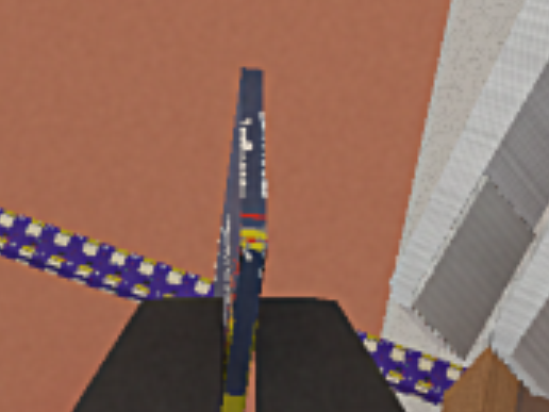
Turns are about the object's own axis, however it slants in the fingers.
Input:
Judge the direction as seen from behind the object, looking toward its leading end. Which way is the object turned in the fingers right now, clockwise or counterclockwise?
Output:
Clockwise
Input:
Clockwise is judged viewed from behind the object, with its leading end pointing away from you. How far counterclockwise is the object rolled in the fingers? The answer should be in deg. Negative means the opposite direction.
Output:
-7
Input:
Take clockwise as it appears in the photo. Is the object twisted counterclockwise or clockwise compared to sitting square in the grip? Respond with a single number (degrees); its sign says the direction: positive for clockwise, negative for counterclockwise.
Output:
7
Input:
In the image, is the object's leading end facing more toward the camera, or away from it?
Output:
Away
